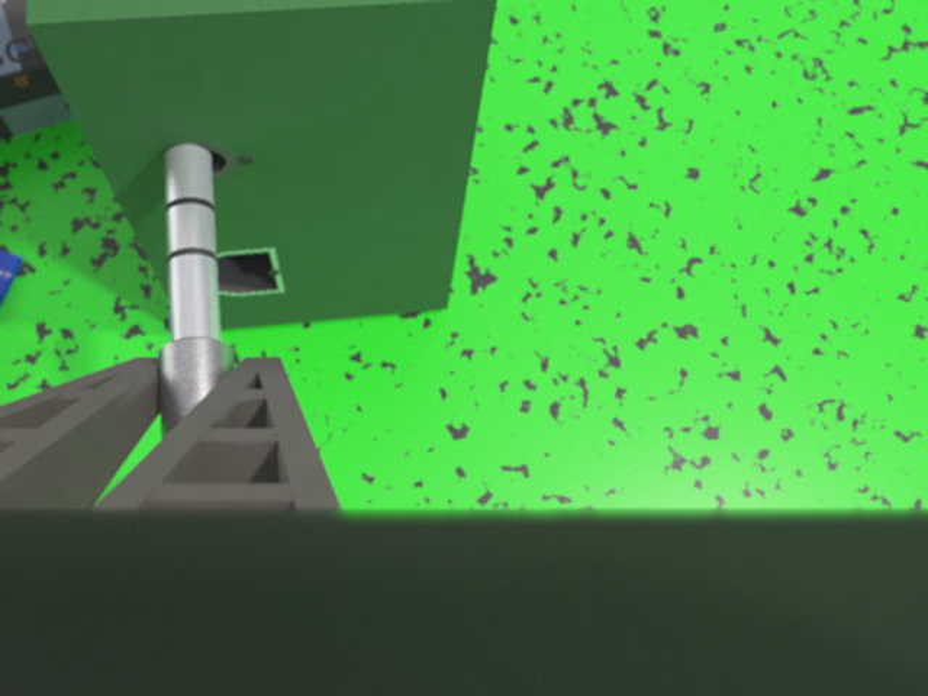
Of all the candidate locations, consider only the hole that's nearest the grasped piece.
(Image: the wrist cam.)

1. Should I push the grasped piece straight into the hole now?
No. Move the grasped piece 2 mm to the right and 3 mm away from the viewer. Then guide it straight in.
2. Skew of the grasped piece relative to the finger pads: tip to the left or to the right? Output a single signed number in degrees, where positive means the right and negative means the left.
-7
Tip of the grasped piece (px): [187, 151]
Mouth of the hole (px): [202, 162]
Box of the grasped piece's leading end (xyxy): [171, 142, 203, 159]
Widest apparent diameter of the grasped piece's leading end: 33 px
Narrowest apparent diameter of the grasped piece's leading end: 17 px
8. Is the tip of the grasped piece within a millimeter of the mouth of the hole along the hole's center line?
Yes
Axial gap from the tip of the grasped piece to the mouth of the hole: 0 mm
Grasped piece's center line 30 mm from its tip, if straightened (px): [196, 351]
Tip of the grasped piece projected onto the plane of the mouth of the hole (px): [187, 150]
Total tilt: 0°
